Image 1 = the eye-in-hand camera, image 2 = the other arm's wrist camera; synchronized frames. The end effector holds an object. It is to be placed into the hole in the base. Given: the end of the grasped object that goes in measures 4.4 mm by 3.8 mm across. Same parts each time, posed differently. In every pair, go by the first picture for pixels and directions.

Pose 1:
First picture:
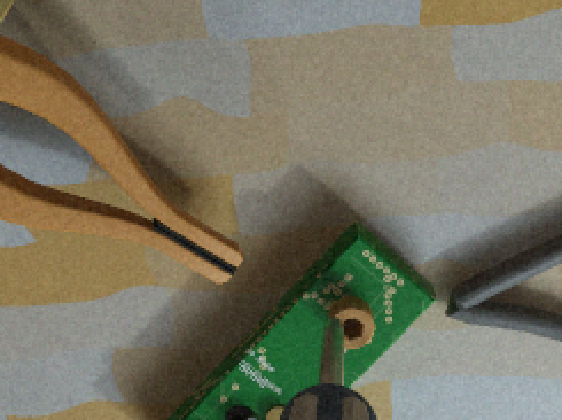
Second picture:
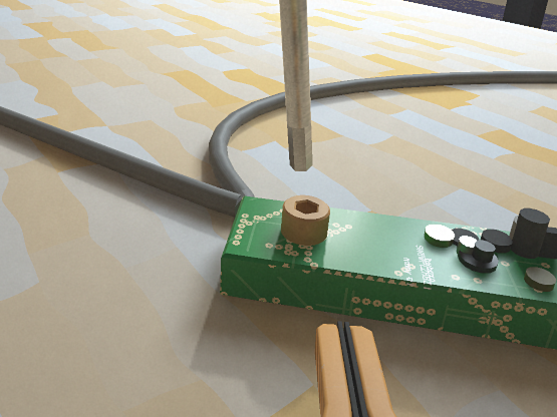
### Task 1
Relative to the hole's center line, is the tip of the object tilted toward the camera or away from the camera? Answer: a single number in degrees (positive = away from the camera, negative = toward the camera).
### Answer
11
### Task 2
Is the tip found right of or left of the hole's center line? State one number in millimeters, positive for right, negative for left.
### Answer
-4
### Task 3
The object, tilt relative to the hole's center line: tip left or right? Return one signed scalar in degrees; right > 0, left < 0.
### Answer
2
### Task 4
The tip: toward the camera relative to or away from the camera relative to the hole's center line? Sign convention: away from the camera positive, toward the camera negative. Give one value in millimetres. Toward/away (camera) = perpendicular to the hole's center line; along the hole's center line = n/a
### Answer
-7

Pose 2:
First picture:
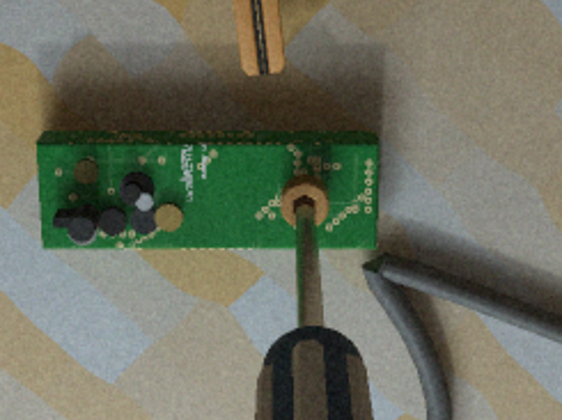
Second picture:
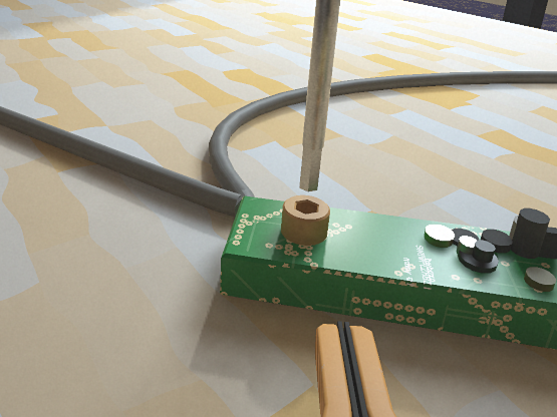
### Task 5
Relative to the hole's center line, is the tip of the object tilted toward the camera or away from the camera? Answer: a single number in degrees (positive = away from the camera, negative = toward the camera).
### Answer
0
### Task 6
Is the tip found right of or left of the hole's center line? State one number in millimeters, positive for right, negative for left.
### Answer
0
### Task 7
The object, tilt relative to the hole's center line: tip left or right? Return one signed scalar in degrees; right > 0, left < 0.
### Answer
0
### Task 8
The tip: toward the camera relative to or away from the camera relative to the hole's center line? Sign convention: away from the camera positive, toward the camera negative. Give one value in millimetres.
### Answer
0
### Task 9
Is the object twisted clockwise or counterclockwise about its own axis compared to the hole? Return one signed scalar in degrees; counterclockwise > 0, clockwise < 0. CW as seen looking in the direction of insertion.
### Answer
0

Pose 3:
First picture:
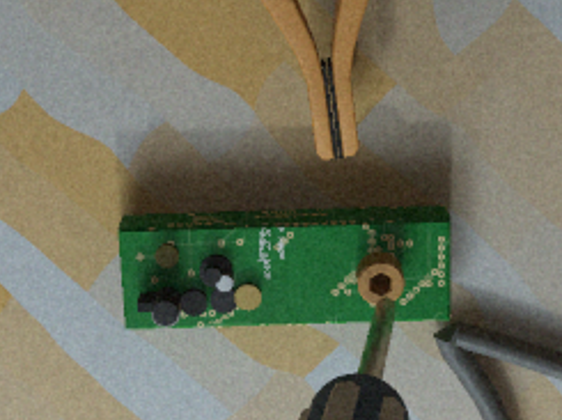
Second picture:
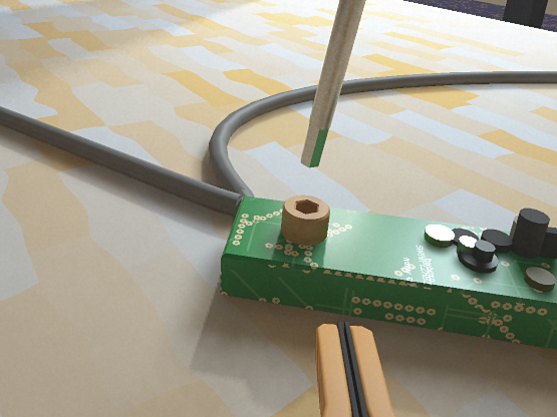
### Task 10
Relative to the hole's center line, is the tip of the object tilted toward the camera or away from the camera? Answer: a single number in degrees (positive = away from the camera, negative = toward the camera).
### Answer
10
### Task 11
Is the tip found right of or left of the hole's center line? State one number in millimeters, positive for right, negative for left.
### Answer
0
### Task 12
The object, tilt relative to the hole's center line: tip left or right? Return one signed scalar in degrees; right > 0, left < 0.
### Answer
6
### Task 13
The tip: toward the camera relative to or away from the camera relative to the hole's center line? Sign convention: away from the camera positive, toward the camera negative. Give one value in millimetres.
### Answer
1
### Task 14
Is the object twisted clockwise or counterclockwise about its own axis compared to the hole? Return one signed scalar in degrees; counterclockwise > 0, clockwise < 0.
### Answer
2

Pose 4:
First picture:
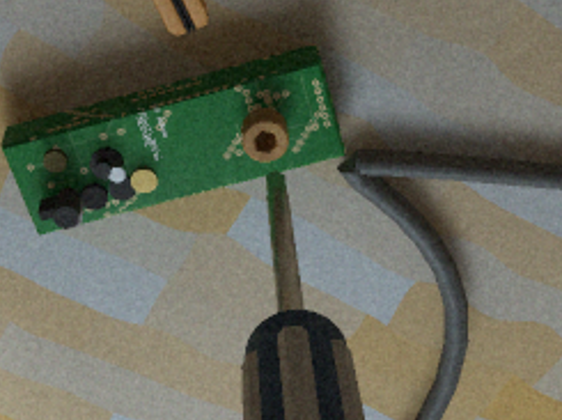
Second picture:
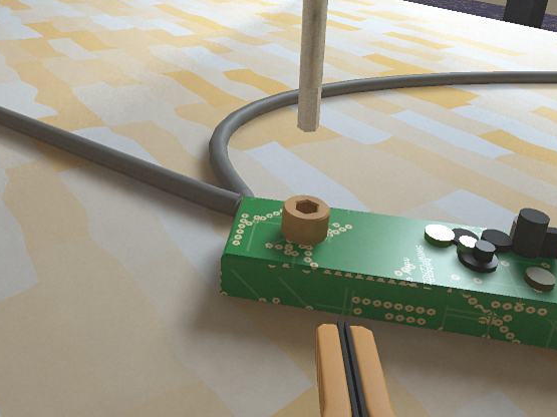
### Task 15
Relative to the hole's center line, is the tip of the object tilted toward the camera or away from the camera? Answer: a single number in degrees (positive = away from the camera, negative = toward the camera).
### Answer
9
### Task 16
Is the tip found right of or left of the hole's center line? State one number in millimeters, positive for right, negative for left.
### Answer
1
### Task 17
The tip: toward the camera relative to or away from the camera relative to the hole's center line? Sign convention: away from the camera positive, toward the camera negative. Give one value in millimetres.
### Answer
-1
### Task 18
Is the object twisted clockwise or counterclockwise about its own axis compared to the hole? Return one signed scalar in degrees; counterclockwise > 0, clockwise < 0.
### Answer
-15
